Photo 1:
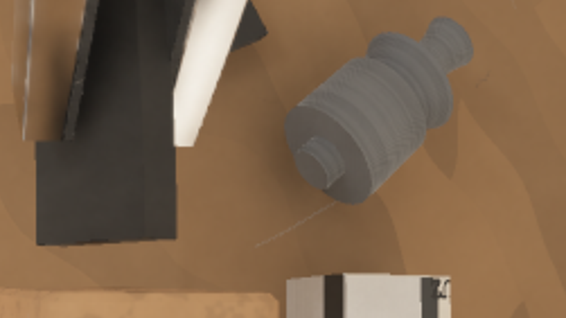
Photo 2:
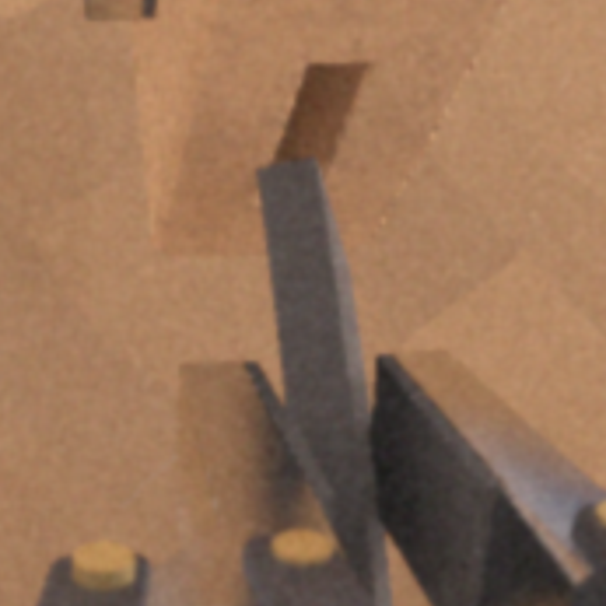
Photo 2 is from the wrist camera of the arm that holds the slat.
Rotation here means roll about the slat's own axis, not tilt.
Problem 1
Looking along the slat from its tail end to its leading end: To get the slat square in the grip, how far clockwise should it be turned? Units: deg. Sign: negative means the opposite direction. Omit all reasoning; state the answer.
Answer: 20

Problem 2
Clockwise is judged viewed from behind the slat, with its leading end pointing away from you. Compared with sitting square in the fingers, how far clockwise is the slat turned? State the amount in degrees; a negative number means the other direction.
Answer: -20
